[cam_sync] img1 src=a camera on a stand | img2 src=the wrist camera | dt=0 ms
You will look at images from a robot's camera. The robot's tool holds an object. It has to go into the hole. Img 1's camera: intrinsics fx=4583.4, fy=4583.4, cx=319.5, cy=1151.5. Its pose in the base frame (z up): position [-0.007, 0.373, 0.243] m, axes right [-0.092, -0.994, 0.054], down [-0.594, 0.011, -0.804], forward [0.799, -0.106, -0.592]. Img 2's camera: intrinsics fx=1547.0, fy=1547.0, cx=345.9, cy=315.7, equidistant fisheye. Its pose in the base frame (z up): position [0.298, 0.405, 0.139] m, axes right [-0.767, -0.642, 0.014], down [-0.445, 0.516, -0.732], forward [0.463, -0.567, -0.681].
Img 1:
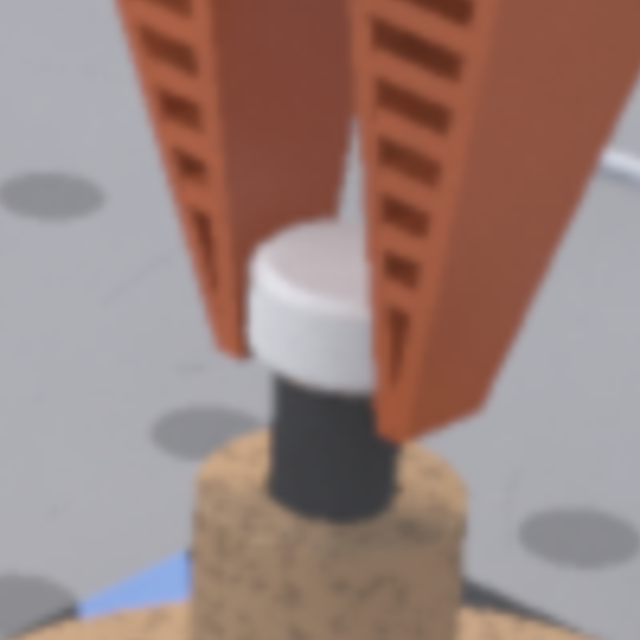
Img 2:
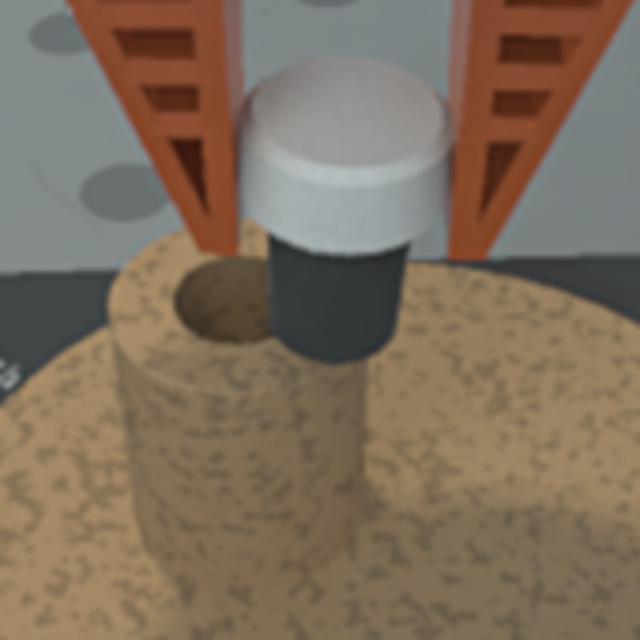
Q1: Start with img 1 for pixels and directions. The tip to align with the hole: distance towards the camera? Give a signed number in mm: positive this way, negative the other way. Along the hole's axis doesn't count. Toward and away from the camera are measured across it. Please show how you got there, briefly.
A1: Img 1: tip at (331, 491), hole at (332, 486)
Img 2: tip at (333, 319), hole at (239, 298)
Let g be the gap along the axis, d the offset away from img 1's camera, and s the offset to the right in img 1
s ≈ -0.1 mm
In img 1 it looks -0.4 mm out along the axis: 0.88 g + 0.47 d = -0.4
In img 2 it looks 8.4 mm across the axis (right is positive): -0.62 d + 0.78 s = 8.4
Solving: g = 6.8 mm, d = -13.7 mm
Answer: -13.7

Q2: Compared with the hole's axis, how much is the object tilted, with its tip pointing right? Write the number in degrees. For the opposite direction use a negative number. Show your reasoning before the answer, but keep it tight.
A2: Tip at (331, 491)
20 mm back along its center line: (350, 294)
If it were straight, that would be at (343, 290)
The difference has a component of 6.6 px right
At about 11.27 px/mm, that's 6.6 / 11.27 = 0.6 mm
Its top leans asin(0.6 / 20) = 2° that way, so its tip points left
Answer: -2
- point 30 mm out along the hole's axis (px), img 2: (228, 41)
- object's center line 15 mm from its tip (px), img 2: (342, 189)
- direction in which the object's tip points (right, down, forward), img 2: [-0.06, 0.73, 0.68]
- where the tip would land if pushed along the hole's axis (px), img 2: (332, 372)
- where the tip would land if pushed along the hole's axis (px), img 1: (327, 556)
